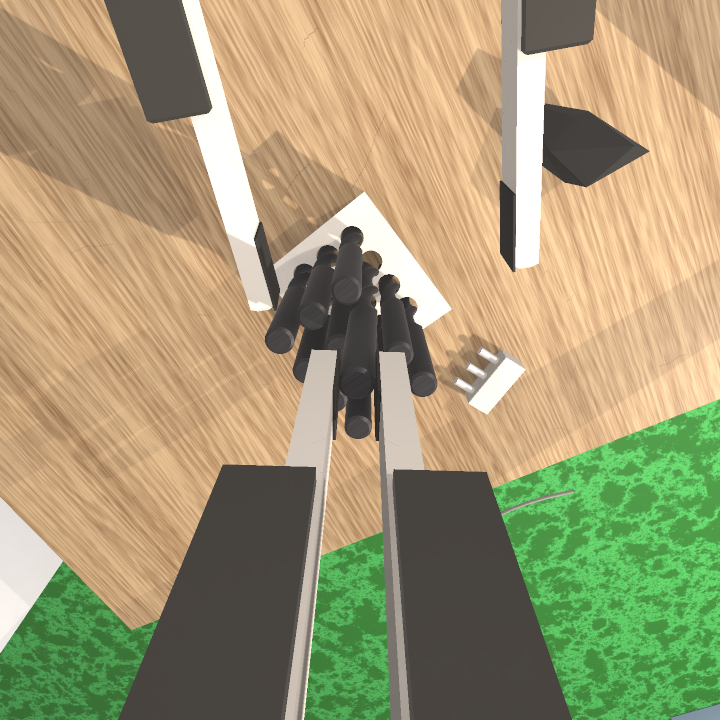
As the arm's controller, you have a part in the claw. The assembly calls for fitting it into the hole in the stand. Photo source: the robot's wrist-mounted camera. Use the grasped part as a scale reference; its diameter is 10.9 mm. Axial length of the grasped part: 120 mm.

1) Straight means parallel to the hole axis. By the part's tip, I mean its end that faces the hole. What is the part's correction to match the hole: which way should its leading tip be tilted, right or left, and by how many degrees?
Left, 2 degrees
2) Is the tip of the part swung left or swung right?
It's swung right.
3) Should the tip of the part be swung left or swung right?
It should be swung left.
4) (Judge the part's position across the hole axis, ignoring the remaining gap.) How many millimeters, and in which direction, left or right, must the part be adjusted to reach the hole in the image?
1.3 mm, right
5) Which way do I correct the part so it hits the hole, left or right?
right
